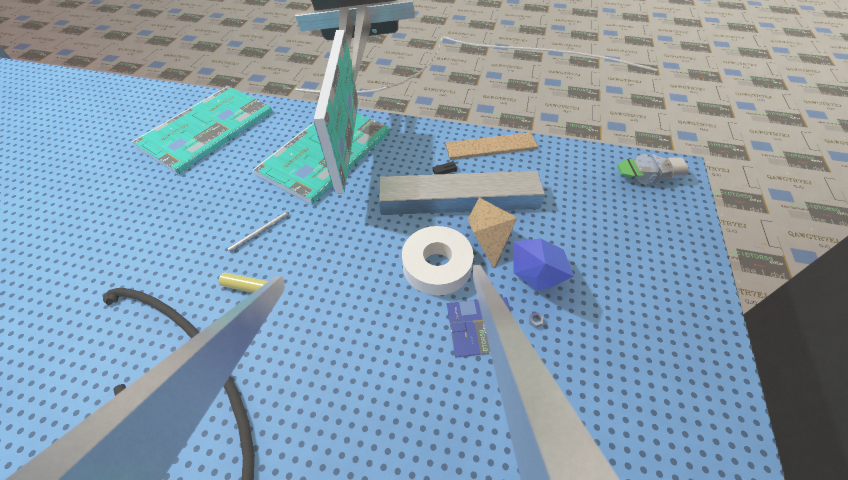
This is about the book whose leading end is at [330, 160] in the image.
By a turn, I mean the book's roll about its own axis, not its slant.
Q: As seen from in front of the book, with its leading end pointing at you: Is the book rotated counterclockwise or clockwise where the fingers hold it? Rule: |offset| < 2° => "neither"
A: Clockwise
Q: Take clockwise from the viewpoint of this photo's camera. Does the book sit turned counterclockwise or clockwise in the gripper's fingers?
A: Clockwise
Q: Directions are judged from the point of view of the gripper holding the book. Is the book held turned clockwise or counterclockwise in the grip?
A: Counterclockwise
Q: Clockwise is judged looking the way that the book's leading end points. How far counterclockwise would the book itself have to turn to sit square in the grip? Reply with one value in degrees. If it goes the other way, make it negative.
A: -5
